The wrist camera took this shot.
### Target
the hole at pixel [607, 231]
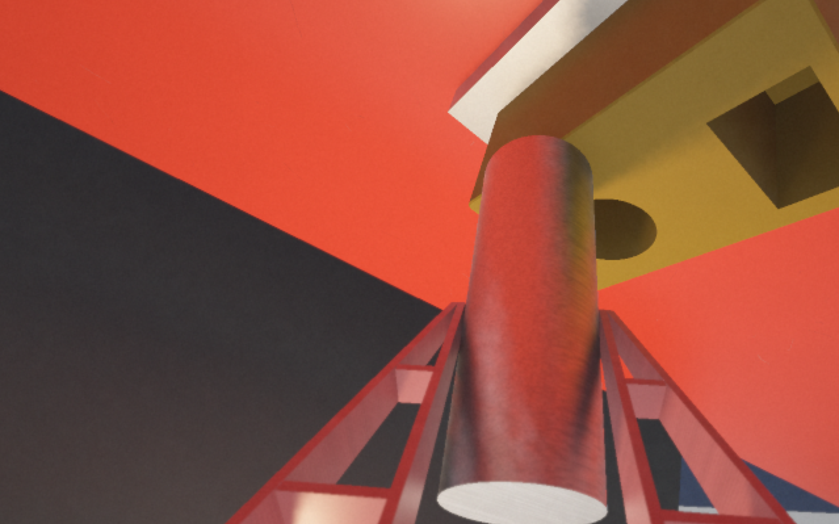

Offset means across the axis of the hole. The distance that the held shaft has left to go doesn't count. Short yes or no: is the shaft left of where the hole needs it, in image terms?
Yes
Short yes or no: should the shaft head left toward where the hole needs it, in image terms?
No
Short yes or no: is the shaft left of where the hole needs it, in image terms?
Yes
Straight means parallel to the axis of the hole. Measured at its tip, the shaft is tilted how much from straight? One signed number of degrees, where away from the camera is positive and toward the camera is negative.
+8°
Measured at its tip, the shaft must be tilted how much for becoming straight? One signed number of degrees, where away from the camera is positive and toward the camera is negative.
-8°
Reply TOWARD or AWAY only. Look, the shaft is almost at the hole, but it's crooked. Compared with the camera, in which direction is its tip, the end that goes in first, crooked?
AWAY
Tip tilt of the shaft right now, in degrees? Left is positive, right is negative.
+8°
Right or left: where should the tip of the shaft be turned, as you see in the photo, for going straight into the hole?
right
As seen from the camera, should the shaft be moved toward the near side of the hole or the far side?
far
